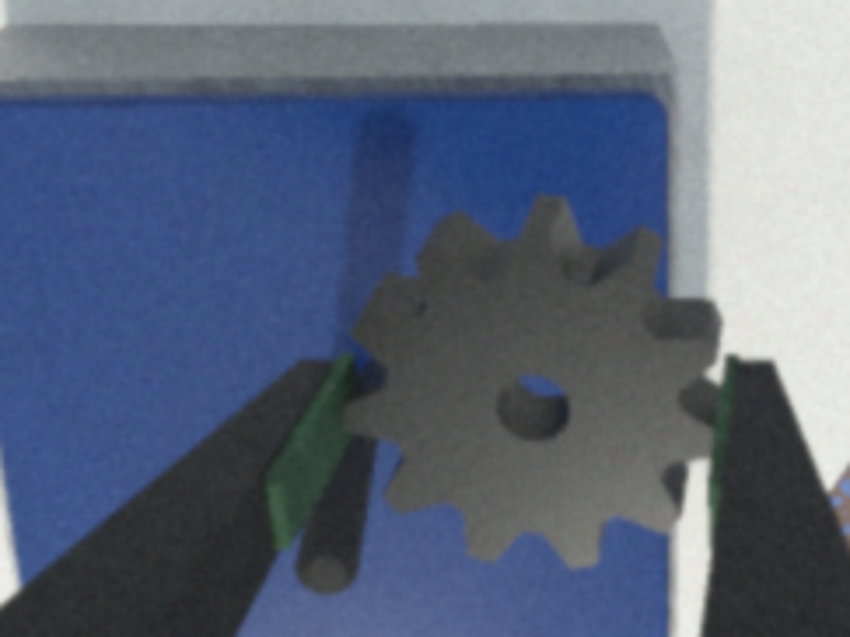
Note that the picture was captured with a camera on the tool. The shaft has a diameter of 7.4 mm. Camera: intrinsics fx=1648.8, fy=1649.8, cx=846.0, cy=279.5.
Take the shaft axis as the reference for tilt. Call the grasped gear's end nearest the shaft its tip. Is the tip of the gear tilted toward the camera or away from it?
toward

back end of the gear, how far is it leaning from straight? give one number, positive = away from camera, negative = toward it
+5°

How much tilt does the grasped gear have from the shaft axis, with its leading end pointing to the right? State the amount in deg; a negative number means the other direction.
11

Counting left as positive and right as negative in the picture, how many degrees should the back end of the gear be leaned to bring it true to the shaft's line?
-11°

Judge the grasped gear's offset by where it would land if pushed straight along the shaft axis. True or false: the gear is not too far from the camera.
True

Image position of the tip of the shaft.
[325, 574]

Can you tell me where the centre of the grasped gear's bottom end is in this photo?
[549, 364]

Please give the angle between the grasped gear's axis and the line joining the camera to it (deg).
29 degrees

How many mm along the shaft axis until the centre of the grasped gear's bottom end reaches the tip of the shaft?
10.6 mm

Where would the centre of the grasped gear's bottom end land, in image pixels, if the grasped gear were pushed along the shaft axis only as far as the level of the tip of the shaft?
[546, 328]
